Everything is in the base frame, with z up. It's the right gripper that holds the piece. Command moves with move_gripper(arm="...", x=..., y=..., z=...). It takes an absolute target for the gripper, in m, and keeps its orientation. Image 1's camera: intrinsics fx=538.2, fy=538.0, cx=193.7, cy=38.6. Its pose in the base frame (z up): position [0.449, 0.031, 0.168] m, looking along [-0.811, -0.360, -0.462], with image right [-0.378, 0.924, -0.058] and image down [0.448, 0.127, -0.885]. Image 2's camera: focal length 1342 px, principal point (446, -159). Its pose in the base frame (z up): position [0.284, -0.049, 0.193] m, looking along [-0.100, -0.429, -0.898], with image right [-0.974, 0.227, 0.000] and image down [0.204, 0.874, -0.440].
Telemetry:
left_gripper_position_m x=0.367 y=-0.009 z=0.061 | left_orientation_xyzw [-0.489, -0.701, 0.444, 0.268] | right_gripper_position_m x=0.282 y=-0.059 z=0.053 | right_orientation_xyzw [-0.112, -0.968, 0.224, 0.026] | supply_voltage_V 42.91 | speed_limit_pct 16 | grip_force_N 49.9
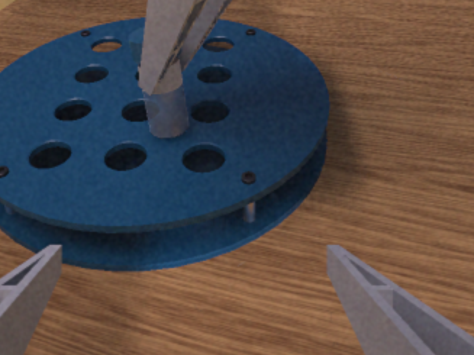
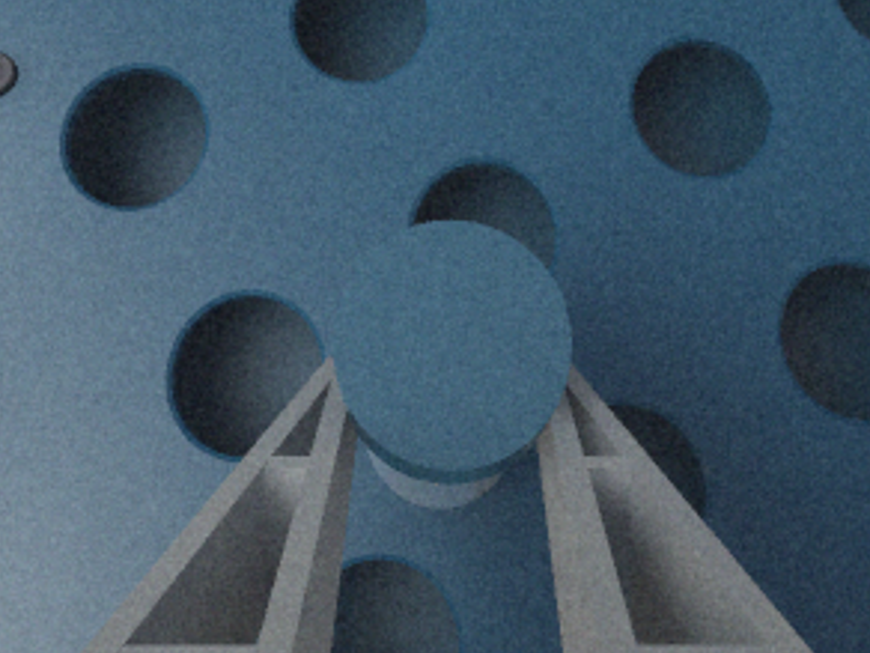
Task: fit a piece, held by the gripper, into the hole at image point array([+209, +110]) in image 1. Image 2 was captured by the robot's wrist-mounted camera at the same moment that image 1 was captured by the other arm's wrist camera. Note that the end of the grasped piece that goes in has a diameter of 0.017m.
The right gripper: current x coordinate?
0.282
